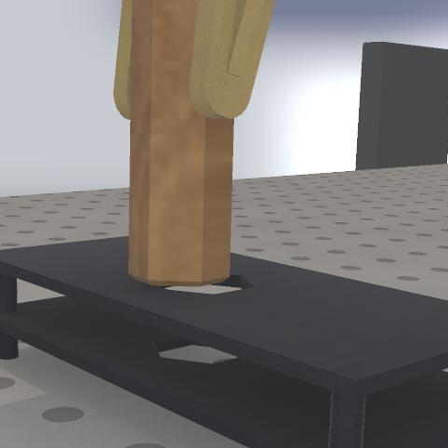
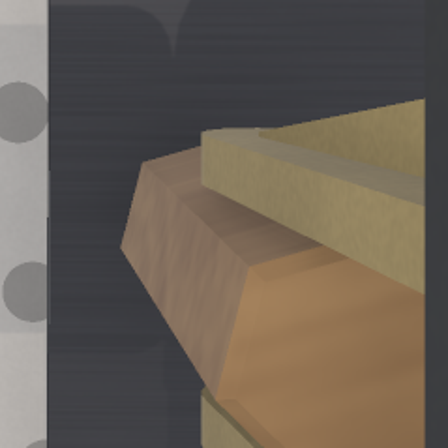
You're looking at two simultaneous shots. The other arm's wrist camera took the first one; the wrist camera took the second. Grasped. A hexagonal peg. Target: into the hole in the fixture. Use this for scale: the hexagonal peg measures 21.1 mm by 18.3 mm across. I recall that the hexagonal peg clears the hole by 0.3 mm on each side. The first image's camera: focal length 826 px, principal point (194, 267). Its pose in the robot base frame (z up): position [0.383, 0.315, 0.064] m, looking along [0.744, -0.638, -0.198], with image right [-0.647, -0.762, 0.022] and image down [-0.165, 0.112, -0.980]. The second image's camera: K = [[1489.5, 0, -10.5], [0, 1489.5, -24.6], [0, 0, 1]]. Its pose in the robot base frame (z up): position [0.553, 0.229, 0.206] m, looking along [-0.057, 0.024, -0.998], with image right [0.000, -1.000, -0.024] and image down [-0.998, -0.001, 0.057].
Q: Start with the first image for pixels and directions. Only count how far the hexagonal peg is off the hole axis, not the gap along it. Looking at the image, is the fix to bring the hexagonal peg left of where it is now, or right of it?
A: The fix is to bring it right.
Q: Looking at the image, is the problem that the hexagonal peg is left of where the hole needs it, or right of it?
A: It's left of it.
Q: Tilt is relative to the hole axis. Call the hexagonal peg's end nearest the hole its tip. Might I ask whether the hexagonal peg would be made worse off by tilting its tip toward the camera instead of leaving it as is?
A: Yes
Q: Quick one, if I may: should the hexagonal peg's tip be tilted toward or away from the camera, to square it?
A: Away
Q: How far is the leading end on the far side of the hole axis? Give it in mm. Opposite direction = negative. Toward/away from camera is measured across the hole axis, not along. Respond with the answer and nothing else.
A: -2
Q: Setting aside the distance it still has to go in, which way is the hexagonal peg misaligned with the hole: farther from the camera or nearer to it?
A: Nearer
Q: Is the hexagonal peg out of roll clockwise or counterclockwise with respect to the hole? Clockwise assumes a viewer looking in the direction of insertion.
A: counterclockwise
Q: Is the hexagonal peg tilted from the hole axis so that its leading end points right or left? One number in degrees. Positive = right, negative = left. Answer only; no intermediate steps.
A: -0.1
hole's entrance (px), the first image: (202, 282)
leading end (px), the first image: (178, 280)
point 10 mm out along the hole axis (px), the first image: (204, 235)
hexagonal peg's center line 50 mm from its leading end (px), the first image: (183, 33)
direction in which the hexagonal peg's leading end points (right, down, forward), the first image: [-0.02, 0.99, 0.12]
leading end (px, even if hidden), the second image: (203, 222)
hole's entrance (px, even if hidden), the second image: (248, 232)
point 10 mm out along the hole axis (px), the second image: (261, 252)
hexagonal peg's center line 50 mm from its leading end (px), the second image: (300, 316)
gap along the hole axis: 1 mm
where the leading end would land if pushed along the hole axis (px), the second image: (202, 220)
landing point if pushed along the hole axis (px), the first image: (178, 284)
